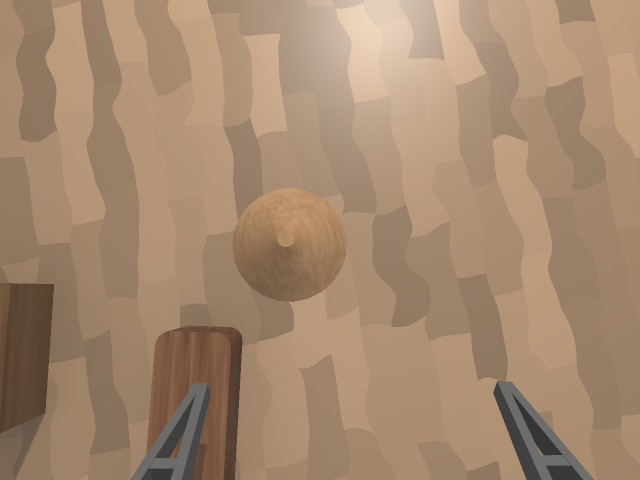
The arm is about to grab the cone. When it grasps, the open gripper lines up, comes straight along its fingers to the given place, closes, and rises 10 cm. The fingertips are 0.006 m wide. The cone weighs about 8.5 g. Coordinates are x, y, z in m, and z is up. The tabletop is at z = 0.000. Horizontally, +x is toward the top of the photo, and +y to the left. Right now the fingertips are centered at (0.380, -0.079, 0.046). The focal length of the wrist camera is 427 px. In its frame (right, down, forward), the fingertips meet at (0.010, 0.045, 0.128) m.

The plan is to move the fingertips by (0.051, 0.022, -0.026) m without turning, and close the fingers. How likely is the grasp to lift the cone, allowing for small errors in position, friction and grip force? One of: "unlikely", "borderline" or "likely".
unlikely
